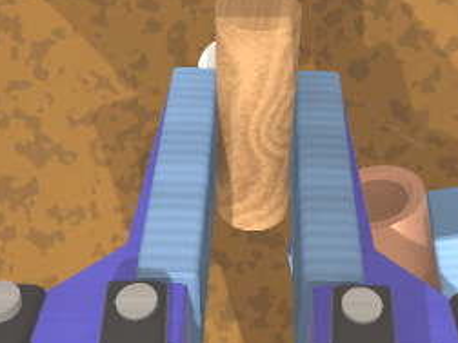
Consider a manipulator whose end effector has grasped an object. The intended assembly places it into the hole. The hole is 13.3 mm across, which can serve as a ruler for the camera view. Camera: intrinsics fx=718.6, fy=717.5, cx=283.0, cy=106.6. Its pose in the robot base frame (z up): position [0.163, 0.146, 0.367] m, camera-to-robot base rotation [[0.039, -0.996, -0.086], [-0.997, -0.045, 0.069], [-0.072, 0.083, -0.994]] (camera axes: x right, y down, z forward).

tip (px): (252, 204)
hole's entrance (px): (372, 195)
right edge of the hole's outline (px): (406, 186)
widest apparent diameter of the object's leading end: 69 px
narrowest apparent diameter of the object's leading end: 51 px
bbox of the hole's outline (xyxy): [338, 174, 407, 218]
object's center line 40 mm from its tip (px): (258, 16)
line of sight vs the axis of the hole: 53 degrees
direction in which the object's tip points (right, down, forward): [-0.05, 0.78, 0.63]
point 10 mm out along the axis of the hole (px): (362, 152)
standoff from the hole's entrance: 6.6 mm
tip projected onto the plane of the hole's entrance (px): (261, 232)
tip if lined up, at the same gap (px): (366, 167)

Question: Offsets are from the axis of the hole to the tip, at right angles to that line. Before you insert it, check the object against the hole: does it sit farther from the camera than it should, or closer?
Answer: Closer

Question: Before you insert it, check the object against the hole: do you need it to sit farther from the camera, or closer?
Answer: Farther

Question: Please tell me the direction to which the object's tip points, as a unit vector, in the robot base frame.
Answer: [-0.83, 0.05, -0.55]

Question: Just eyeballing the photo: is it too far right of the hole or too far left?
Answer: It's too far left.

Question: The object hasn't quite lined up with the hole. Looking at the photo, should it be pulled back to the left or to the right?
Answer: It should be pulled back to the right.

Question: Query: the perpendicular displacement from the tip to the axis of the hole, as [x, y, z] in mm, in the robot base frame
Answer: [7.3, -20.4, -3.6]

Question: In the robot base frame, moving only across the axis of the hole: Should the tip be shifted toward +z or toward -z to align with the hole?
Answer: -z

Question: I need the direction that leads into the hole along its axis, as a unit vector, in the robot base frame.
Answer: [-0.88, -0.24, -0.42]

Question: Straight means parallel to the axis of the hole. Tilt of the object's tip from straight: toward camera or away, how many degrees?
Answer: Away, 12°

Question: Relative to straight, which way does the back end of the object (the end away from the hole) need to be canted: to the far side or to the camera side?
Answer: Far side
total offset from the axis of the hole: 22.0 mm
